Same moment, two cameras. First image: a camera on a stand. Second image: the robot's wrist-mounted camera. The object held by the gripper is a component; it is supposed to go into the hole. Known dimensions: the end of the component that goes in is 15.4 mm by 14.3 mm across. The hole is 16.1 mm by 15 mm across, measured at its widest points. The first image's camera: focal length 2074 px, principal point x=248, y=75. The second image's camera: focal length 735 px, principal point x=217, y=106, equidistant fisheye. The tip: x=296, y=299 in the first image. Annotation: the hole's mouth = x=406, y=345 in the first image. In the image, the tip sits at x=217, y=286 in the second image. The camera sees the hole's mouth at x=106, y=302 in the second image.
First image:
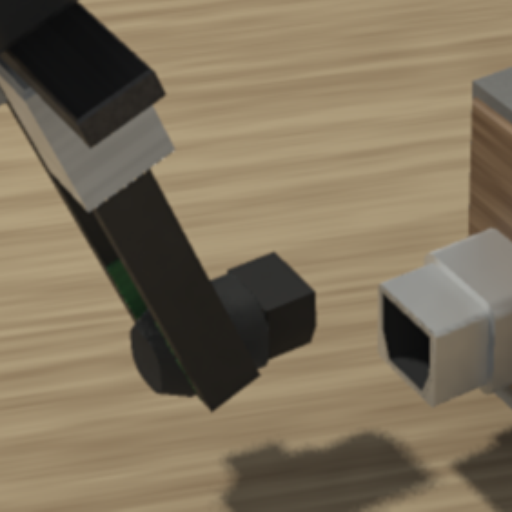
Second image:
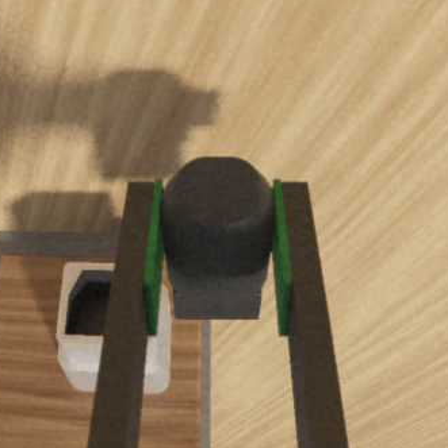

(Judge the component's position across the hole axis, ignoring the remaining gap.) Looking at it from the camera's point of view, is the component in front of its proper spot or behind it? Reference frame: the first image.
behind
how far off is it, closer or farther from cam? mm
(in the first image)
farther, 16 mm
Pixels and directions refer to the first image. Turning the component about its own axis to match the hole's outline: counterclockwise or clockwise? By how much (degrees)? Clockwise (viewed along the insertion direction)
0.0 deg
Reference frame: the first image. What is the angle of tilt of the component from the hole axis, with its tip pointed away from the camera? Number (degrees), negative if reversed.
-0.8
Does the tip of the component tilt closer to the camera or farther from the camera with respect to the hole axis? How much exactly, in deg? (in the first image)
0.8 deg closer
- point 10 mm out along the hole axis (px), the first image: x=362, y=363
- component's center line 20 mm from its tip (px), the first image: x=208, y=335
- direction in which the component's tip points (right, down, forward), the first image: [0.86, -0.30, 0.41]
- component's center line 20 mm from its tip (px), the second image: x=217, y=233
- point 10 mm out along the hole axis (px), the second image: x=99, y=281
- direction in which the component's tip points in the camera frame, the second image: [-0.01, 0.64, 0.77]
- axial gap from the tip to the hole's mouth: 11 mm
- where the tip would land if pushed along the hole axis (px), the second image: x=216, y=308
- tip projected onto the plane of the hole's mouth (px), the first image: x=342, y=281
